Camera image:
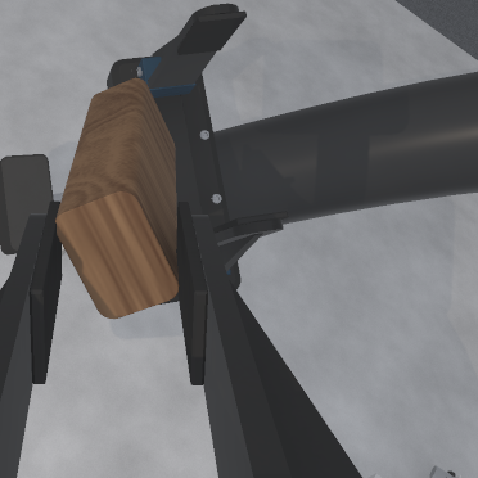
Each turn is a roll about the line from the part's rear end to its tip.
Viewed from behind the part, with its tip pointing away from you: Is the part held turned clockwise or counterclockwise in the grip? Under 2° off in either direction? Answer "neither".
counterclockwise
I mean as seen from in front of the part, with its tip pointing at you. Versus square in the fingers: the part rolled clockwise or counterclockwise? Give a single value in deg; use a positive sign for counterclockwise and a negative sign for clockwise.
-25
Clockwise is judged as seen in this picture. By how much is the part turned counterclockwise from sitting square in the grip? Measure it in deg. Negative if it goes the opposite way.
25
